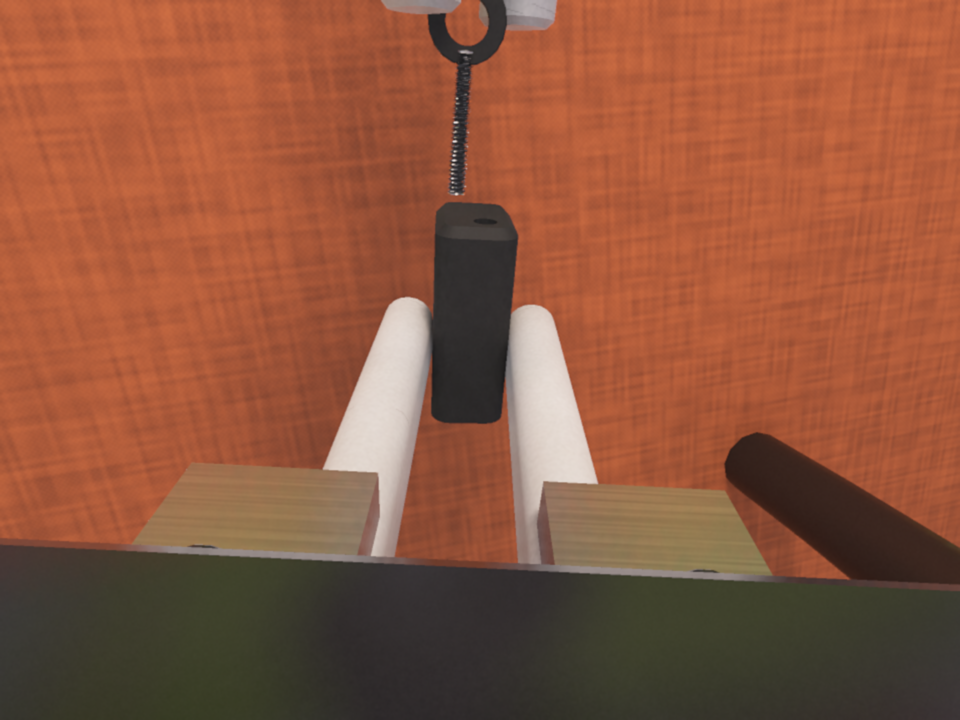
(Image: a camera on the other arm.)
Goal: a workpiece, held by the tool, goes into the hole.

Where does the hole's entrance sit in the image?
(485, 221)

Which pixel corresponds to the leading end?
(456, 194)

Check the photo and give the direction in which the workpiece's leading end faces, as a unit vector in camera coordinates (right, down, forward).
[-0.09, 0.89, 0.45]

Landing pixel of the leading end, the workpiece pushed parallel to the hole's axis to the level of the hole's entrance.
(455, 197)

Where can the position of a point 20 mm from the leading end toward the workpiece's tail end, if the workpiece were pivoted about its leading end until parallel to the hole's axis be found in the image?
(459, 92)

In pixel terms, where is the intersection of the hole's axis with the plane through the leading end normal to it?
(485, 217)

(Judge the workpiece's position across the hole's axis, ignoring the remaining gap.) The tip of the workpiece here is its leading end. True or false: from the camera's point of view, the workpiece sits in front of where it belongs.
False

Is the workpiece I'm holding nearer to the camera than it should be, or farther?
It's farther than it should be.

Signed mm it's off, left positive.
6.2 mm

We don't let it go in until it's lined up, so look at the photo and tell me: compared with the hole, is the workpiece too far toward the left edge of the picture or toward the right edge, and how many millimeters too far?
Toward the left edge, 6.2 mm

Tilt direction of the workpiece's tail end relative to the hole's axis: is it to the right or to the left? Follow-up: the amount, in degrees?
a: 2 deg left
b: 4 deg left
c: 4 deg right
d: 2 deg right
d

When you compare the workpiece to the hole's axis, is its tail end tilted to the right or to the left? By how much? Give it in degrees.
2 deg right

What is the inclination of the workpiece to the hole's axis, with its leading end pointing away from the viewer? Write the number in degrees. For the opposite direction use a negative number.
-1
